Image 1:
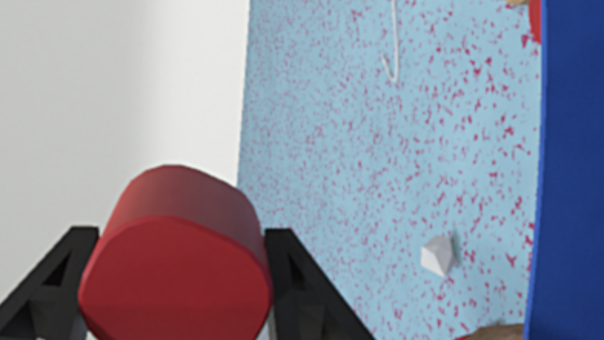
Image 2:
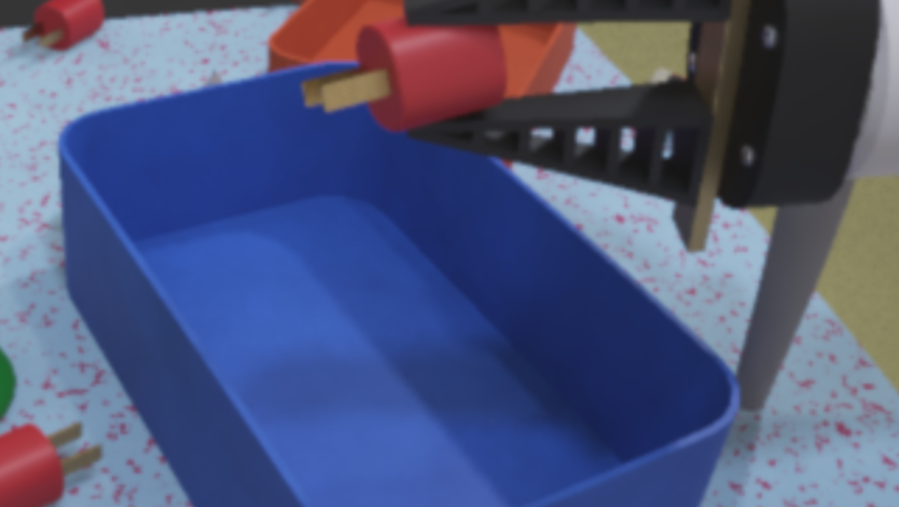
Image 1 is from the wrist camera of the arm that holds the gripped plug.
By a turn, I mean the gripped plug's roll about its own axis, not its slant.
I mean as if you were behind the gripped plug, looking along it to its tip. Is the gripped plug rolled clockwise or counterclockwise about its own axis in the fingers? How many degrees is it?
Clockwise, 26°
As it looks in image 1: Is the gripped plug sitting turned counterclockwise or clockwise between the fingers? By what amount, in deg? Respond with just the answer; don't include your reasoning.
Clockwise, 26°
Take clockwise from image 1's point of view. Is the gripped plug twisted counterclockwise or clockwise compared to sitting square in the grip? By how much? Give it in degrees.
Clockwise, 26°
